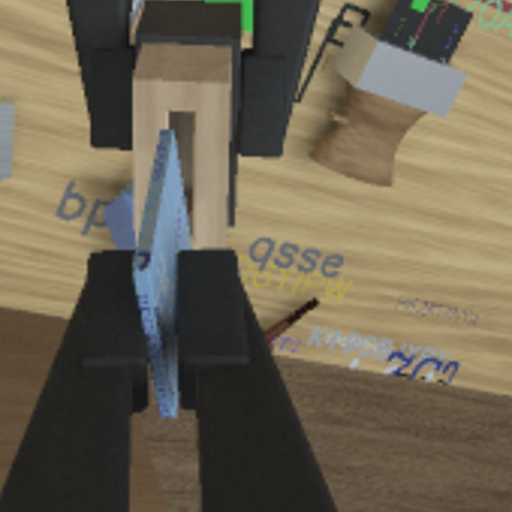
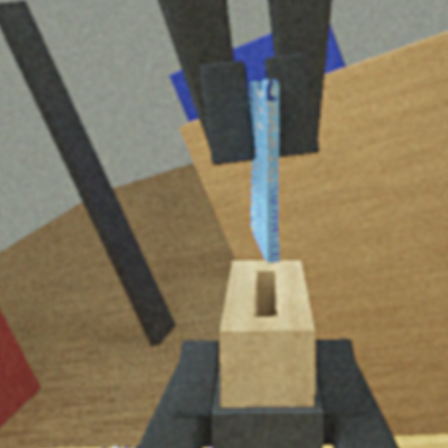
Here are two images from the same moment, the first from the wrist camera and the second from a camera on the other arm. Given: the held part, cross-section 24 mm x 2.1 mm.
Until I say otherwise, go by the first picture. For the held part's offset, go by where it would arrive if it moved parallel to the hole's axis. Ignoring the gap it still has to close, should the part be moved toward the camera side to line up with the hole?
No
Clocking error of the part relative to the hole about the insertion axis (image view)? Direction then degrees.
CCW 8 deg
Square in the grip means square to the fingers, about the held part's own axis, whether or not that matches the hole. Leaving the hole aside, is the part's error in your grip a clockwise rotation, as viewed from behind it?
No
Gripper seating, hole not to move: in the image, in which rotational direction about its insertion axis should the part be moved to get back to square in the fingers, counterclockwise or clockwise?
Clockwise
